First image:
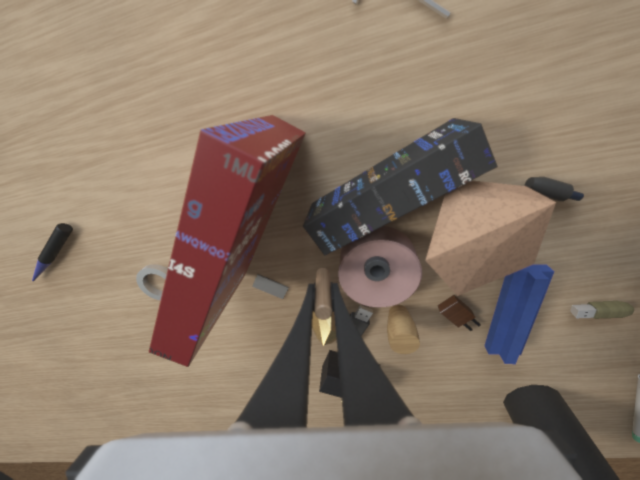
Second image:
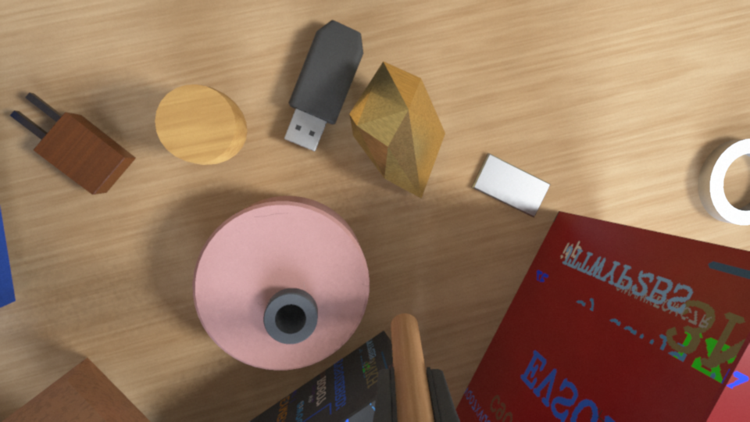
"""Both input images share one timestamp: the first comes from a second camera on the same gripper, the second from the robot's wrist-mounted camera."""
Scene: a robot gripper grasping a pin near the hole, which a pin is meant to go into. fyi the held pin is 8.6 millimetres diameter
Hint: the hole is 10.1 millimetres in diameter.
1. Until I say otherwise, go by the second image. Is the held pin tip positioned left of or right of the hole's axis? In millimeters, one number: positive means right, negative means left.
+36

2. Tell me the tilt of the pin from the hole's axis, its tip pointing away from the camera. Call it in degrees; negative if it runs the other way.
-11.0

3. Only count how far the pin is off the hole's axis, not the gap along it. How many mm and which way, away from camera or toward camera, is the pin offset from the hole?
5 mm away from the camera.

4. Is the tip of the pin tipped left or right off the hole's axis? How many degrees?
8.0° right
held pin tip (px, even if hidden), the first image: (322, 273)
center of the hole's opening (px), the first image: (377, 271)
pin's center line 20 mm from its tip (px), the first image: (323, 287)
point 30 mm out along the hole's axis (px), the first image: (381, 301)
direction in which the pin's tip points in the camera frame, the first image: [-0.02, -0.27, 0.96]
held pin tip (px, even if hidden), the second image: (404, 323)
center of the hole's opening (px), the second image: (290, 319)
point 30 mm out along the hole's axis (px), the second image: (280, 362)
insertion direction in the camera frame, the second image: [-0.12, -0.11, 0.99]
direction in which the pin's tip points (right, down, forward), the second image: [0.00, -0.31, 0.95]
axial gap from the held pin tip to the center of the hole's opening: 6 mm
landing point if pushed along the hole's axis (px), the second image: (400, 316)
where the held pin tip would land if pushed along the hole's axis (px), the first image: (323, 267)

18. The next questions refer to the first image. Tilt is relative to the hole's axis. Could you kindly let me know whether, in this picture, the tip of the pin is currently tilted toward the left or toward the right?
The tip is tilted toward the left.
